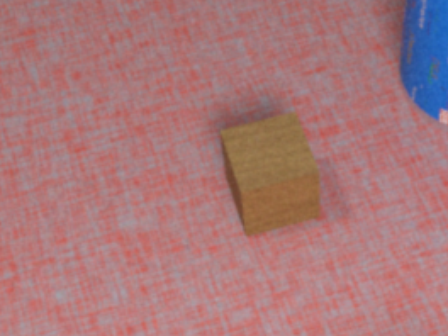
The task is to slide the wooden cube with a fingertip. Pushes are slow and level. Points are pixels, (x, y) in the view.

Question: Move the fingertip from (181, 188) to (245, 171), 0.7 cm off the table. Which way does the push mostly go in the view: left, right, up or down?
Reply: right

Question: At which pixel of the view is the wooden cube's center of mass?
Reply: (270, 174)

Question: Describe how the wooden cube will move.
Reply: It slides, and turns clockwise by about 25° (seen from above).
